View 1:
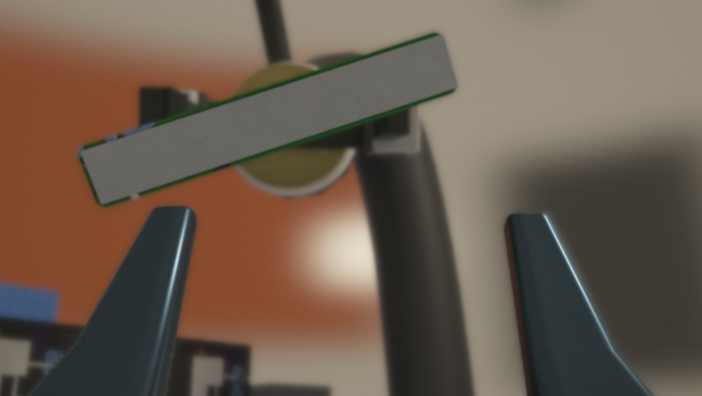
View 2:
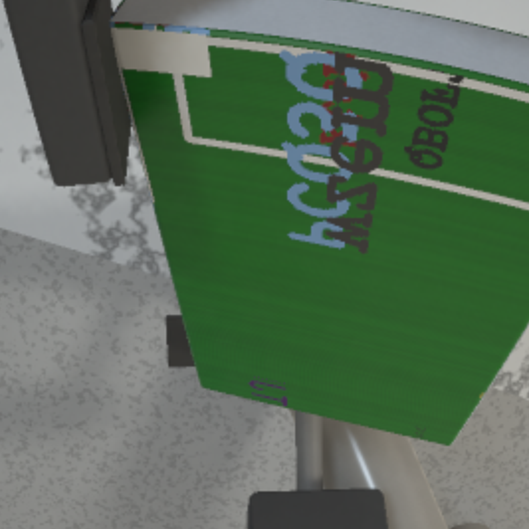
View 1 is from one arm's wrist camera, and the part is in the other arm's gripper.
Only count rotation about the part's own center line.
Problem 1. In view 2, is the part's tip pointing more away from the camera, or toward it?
Away
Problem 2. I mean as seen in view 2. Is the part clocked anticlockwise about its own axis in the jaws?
No
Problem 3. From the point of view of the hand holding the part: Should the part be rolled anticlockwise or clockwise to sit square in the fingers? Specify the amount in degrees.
19° anticlockwise
